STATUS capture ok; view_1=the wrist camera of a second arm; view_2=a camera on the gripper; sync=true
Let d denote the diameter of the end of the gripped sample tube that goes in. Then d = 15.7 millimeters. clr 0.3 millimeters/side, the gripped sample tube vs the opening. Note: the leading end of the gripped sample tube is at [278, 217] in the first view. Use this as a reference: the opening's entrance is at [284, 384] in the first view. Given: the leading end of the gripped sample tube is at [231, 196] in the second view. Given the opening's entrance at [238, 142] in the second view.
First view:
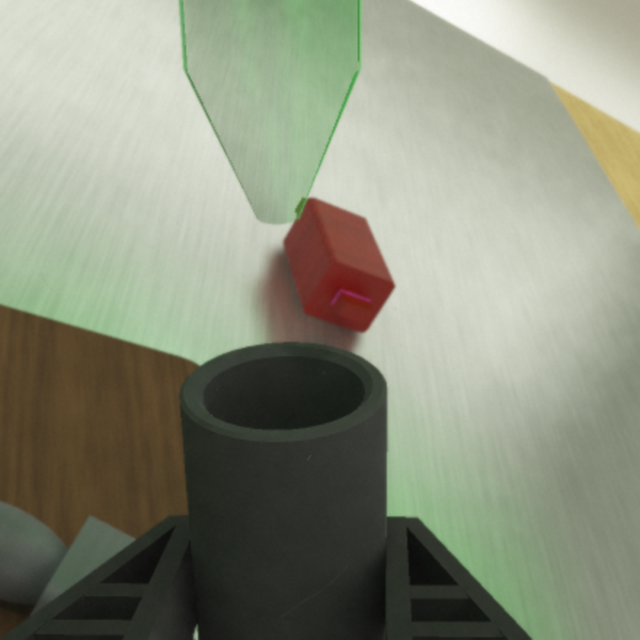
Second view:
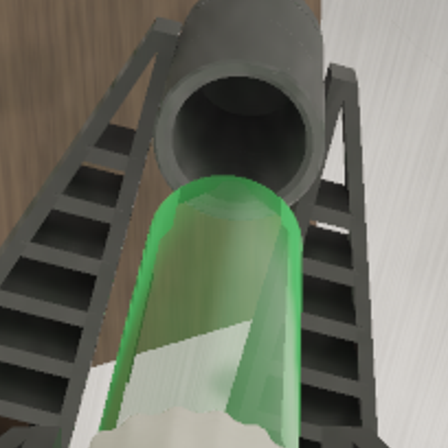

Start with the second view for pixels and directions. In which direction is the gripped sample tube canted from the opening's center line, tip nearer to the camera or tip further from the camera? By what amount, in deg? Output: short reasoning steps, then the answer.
If it were straight, the gripped sample tube would be seen about 22° from end-on
It's seen about 22° from end-on
Its rear end leans 22 - 22 = 0°
Answer: 0°

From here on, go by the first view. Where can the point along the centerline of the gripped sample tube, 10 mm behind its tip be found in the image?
[274, 112]

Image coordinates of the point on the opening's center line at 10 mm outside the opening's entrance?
[280, 292]

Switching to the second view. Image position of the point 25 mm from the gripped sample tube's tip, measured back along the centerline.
[218, 293]

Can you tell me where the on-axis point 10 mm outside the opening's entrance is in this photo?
[234, 171]

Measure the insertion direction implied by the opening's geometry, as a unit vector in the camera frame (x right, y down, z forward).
[0.03, -0.28, 0.96]

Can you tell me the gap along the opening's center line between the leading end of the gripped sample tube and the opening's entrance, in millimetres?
17.6

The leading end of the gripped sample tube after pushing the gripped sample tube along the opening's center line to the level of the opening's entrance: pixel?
[238, 142]

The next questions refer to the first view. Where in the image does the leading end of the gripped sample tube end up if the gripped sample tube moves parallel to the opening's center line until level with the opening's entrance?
[284, 384]
